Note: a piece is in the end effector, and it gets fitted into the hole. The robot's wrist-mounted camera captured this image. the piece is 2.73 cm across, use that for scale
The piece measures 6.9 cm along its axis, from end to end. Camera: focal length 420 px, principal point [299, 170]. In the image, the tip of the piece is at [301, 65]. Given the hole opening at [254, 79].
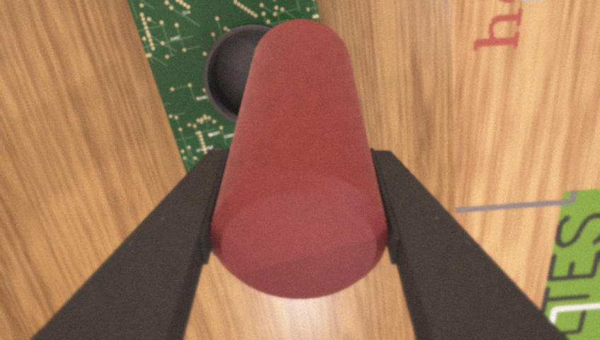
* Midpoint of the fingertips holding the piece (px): [299, 159]
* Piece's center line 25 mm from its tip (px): [300, 109]
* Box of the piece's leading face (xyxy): [260, 24, 342, 102]
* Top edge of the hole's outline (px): [253, 33]
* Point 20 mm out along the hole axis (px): [251, 90]
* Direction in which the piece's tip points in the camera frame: [0.01, -0.60, 0.80]
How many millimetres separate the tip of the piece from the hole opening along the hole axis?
Hard to tell from nearly end-on: about 6 to 21 mm. A look from the side would settle it.
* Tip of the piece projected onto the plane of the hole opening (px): [298, 58]
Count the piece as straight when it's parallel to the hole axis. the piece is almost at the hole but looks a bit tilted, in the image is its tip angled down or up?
its tip is angled up.
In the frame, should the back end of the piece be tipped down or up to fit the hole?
up
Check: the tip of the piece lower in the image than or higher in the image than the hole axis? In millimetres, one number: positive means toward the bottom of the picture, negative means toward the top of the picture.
-6.5
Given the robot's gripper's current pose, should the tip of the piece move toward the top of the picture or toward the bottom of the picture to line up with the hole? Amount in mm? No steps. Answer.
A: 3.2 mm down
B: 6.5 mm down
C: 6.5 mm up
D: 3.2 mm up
B
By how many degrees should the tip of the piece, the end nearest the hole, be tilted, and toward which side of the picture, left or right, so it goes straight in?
4° to the left
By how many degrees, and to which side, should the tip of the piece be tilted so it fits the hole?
4° to the left
